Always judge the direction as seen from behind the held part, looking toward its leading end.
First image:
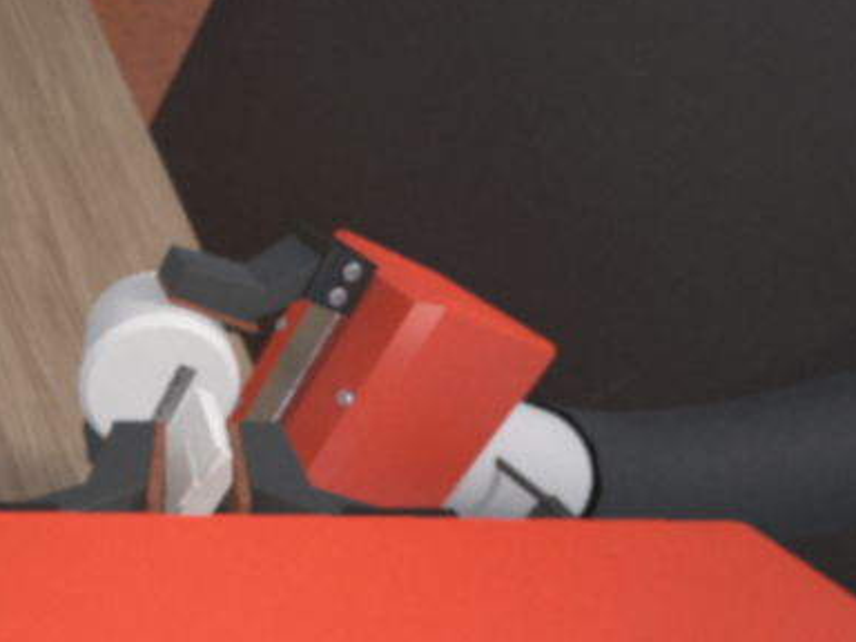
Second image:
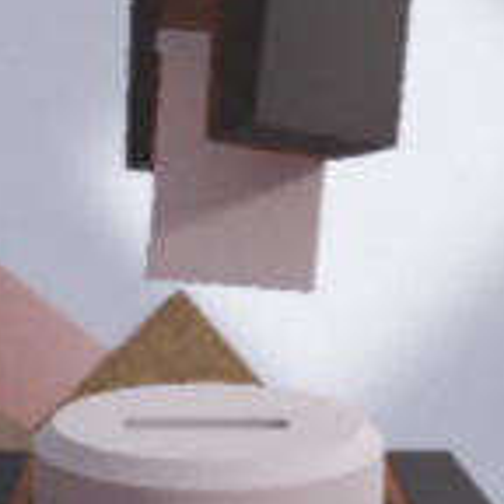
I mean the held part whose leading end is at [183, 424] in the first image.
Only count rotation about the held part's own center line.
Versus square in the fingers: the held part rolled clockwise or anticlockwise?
clockwise
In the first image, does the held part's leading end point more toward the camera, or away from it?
away
